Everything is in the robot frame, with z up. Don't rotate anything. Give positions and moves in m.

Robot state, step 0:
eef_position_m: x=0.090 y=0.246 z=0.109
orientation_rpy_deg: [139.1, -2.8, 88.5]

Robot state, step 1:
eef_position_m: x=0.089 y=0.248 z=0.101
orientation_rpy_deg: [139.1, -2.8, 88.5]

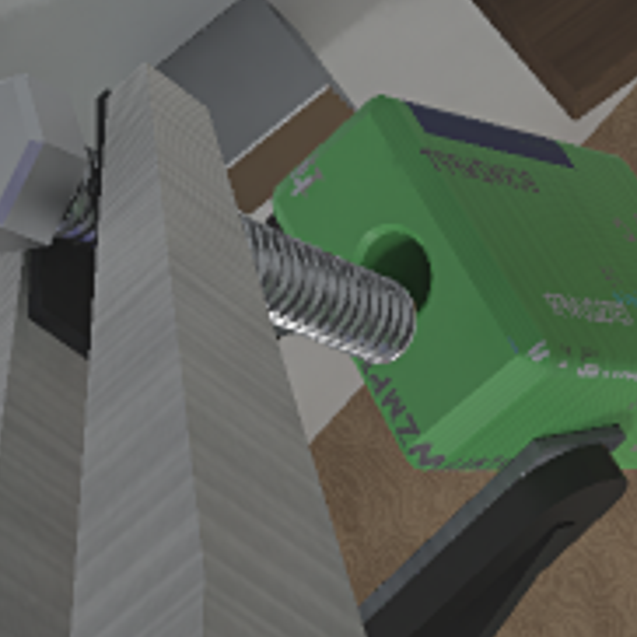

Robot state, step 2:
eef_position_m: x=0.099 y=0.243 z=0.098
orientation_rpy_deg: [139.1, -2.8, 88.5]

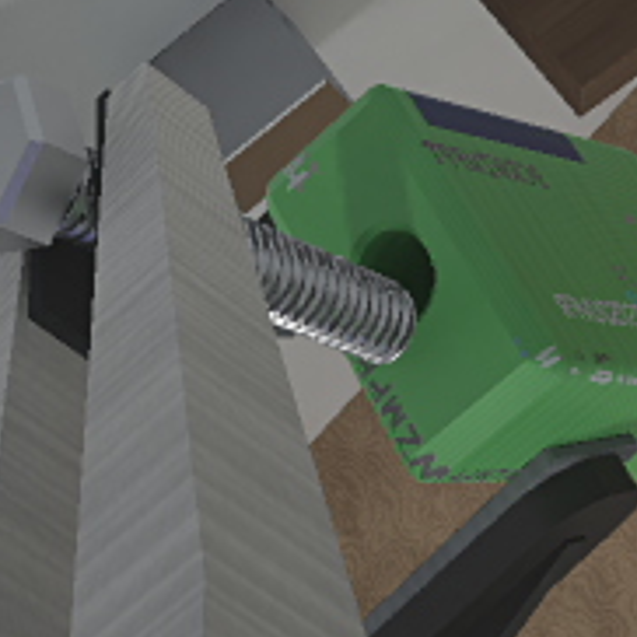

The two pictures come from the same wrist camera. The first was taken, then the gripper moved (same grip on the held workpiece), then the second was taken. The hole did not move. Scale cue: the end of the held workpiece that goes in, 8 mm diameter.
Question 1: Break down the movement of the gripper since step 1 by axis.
x=0.010 y=-0.005 z=-0.003
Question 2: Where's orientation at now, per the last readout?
[139.1, -2.8, 88.5]
